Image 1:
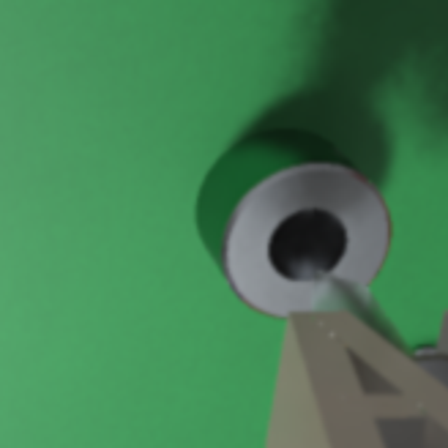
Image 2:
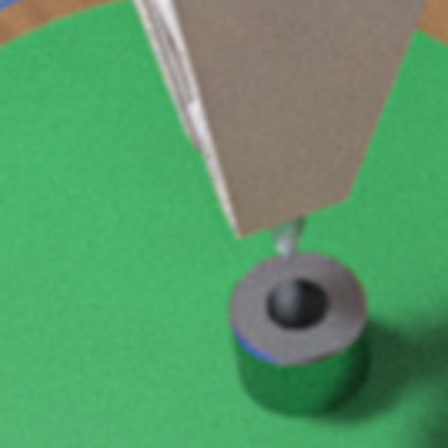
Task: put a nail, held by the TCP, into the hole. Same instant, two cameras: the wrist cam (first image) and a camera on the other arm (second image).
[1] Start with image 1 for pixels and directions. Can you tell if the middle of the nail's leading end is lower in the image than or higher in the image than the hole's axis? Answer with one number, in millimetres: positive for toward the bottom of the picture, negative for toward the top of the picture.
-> 0.0
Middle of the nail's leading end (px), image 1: (319, 274)
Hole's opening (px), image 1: (307, 245)
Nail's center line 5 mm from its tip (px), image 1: (335, 298)
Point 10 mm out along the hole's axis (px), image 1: (343, 290)
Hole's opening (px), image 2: (297, 304)
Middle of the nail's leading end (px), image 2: (290, 259)
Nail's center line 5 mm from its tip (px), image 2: (286, 227)
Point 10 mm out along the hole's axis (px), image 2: (291, 246)
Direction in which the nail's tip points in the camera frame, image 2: [-0.01, 0.63, 0.78]
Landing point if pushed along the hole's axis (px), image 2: (294, 297)
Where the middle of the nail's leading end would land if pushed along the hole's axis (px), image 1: (296, 245)

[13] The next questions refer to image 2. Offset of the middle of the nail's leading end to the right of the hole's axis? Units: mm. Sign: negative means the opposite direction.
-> -0.2
